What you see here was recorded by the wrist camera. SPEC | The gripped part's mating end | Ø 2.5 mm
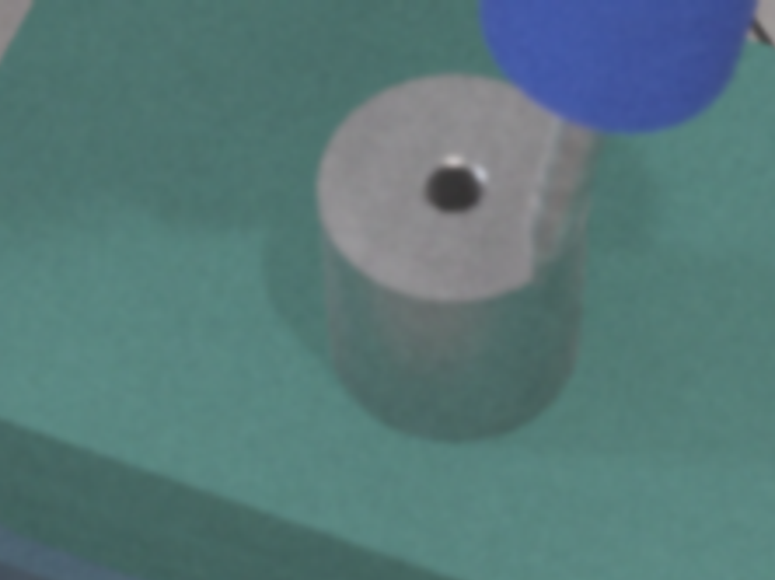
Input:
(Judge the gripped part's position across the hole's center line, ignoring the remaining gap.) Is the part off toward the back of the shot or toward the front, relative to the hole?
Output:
Toward the front
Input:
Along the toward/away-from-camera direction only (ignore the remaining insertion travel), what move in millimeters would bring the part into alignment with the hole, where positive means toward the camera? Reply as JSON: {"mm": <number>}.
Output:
{"mm": -8}
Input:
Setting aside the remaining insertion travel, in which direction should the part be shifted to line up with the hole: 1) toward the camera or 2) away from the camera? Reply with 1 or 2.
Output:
2
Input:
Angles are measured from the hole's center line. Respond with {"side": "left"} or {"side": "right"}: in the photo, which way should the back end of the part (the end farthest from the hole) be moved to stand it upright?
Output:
{"side": "left"}
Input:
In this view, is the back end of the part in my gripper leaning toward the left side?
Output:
No
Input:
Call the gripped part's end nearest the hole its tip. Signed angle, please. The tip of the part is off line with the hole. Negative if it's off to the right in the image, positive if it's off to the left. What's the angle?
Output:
9°
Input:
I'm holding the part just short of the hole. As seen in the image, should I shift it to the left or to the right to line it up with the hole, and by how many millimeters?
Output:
To the left, 4 mm
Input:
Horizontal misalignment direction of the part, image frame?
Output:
right
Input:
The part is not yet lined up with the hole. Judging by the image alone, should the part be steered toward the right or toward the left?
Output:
Toward the left
